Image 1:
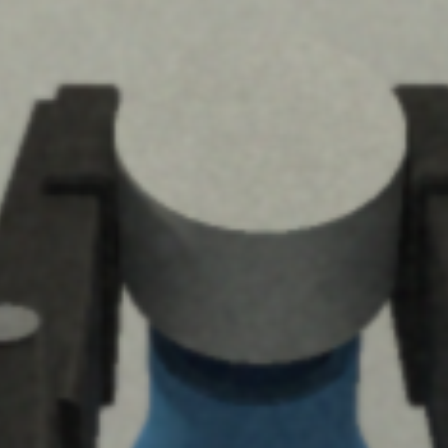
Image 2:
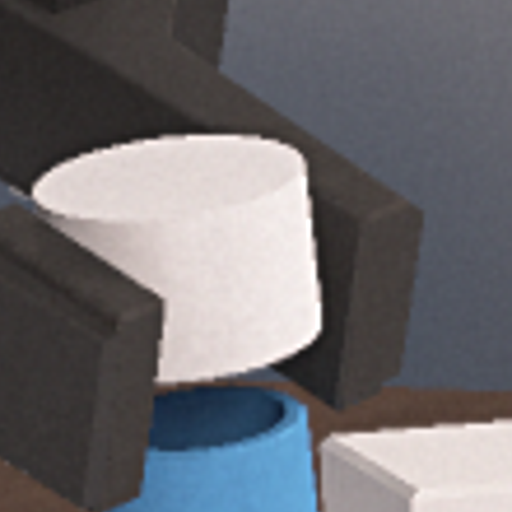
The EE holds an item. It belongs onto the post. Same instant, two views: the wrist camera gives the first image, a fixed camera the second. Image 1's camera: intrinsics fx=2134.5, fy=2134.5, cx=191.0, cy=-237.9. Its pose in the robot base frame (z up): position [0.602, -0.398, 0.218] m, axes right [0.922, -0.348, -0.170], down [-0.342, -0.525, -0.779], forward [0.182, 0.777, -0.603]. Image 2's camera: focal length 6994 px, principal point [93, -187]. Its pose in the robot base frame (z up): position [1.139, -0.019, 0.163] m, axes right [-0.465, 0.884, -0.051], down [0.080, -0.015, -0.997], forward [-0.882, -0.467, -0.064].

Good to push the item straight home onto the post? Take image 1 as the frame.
Yes. It's lined up and straight, so guide it straight on.
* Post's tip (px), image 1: [254, 318]
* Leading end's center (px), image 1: [257, 258]
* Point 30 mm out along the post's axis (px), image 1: [261, 39]
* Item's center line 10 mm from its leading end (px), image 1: [259, 166]
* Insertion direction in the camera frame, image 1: [0.00, 0.84, 0.54]
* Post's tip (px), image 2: [199, 420]
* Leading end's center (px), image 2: [187, 339]
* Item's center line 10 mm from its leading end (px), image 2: [174, 225]
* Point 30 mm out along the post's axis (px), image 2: [158, 78]
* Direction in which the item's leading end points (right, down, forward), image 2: [0.11, 0.96, 0.24]
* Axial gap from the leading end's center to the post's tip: 7.2 mm
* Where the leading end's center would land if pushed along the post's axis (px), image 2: [197, 420]
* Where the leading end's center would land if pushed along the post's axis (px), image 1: [256, 320]
